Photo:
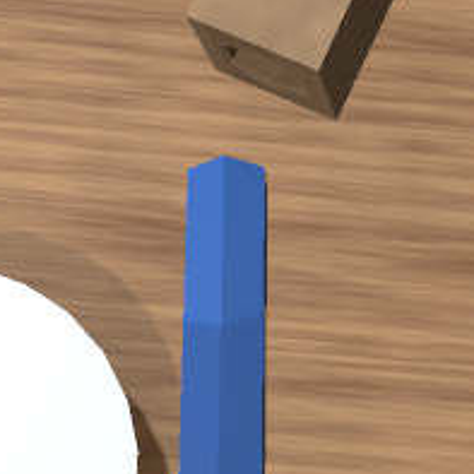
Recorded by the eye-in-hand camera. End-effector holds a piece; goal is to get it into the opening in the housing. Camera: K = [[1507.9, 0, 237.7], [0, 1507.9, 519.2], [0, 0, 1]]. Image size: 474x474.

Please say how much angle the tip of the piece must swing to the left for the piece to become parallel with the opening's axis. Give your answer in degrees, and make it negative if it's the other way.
-20
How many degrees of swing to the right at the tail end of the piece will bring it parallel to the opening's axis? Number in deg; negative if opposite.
-20
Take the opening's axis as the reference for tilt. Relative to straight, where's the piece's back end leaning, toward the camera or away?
It's leaning toward the camera.
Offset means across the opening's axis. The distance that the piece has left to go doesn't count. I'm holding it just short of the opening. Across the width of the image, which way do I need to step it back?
To the left.
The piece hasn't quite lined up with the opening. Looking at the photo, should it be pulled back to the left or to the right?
It should be pulled back to the left.
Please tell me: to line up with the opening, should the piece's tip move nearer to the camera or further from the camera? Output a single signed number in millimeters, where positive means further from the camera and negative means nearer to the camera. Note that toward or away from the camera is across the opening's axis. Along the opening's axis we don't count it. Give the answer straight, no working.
-3.3
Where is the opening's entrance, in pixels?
x=264, y=70
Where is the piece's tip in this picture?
x=228, y=180
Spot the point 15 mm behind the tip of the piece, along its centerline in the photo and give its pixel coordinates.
x=225, y=340
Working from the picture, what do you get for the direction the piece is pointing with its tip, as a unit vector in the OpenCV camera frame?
[0.01, -0.93, 0.36]
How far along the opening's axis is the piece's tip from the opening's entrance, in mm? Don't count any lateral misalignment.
8.7 mm
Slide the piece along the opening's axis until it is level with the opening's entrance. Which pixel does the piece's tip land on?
x=272, y=85
